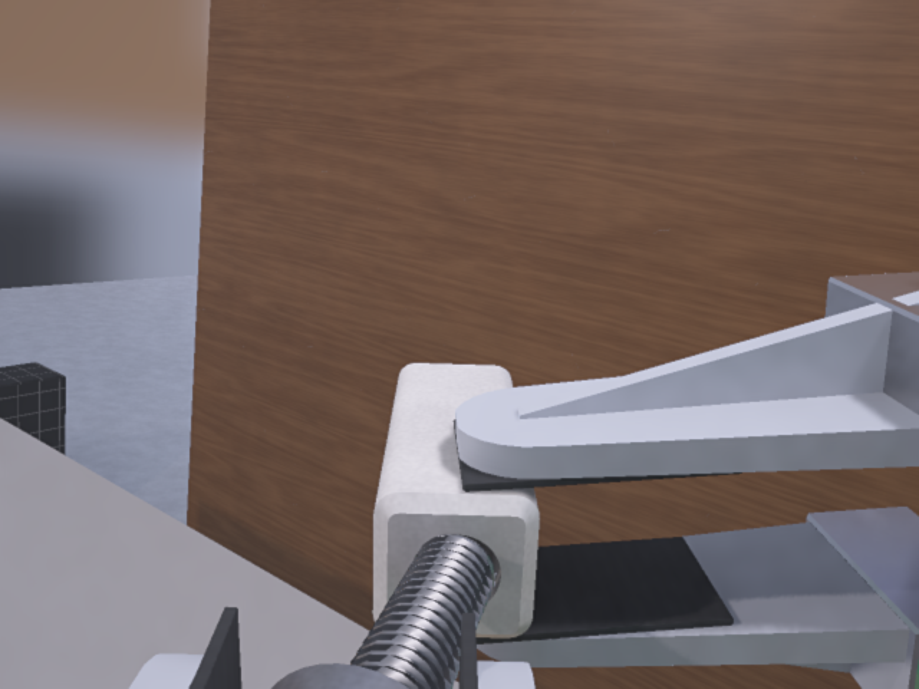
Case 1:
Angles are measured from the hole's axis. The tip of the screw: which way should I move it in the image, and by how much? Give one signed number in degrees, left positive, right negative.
16°
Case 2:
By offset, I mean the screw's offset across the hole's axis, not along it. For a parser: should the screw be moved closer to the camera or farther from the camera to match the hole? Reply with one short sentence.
It should be moved farther from the camera.
